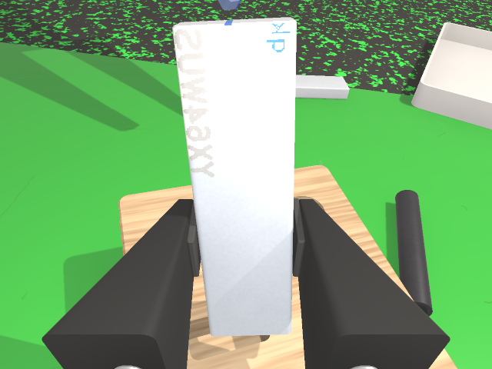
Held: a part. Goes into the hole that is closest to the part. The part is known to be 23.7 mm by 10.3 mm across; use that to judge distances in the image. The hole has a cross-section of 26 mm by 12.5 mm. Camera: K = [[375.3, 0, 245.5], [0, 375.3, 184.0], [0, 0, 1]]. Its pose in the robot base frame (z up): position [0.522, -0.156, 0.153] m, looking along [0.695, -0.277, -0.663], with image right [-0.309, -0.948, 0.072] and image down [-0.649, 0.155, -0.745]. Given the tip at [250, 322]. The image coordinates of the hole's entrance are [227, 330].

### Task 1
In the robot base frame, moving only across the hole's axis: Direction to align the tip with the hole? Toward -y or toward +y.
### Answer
+y
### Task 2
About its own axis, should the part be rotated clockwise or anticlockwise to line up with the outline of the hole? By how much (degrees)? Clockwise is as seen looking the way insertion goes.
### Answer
anticlockwise, 19°
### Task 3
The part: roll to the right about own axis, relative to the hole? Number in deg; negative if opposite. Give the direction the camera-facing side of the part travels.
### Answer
-19
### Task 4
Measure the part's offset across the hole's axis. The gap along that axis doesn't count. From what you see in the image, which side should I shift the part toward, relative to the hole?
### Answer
The left
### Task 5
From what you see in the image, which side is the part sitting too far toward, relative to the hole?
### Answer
The right
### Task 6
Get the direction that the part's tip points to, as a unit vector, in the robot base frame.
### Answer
[-0.27, -0.03, -0.96]
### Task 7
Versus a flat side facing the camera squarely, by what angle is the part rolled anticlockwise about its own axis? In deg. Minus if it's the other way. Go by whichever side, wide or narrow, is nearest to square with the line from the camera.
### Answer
-2
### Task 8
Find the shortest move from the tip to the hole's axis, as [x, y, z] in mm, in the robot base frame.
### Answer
[3.0, 5.6, 0.3]
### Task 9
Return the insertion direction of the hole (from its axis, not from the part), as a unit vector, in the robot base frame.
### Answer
[0.08, 0.00, -1.00]
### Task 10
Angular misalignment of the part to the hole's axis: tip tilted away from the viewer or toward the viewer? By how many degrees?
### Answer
toward, 17°
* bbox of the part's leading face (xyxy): [209, 308, 291, 337]
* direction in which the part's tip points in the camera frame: [0.04, 0.89, 0.46]
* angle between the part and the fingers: 104°
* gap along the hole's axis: 9.8 mm
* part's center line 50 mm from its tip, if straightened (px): [276, 218]
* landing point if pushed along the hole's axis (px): [247, 335]
